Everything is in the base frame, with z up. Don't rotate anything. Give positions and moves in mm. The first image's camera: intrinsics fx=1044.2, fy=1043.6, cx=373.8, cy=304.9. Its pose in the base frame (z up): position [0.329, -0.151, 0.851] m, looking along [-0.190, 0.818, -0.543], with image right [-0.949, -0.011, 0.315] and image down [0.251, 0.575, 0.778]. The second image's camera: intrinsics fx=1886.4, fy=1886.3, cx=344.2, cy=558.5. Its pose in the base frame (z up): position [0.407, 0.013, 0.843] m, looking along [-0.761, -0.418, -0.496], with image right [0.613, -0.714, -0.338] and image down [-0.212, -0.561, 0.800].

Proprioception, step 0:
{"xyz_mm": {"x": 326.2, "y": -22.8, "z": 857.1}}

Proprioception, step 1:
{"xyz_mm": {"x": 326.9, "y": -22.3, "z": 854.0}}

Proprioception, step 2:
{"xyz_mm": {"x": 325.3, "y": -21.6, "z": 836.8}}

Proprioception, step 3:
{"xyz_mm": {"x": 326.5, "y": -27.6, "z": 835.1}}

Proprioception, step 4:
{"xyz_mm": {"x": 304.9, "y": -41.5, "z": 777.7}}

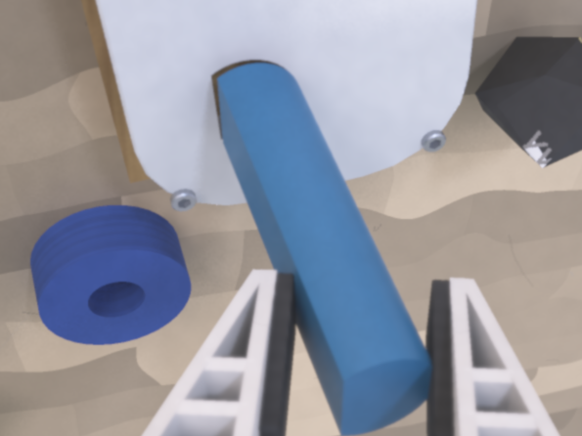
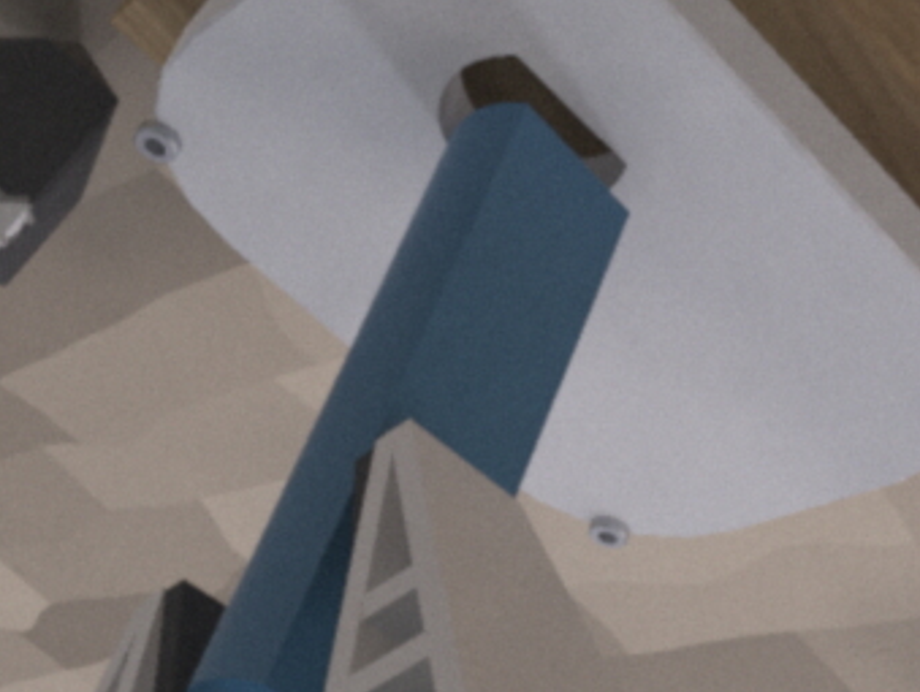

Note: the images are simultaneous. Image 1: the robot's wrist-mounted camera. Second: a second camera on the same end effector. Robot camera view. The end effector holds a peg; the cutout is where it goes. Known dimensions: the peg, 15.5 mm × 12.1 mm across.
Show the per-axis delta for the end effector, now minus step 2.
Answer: {"x": -20.4, "y": -19.9, "z": -59.1}

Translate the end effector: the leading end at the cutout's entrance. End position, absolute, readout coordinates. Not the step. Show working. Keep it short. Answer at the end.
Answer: Now at {"x": 304.9, "y": -41.5, "z": 777.7}
Move by {"x": -0.1, "y": 2.1, "z": -3.0}
x: 304.9 - 0.1 = 304.8
y: -41.5 + 2.1 = -39.4
z: 777.7 - 3.0 = 774.7
So: {"x": 304.8, "y": -39.4, "z": 774.7}
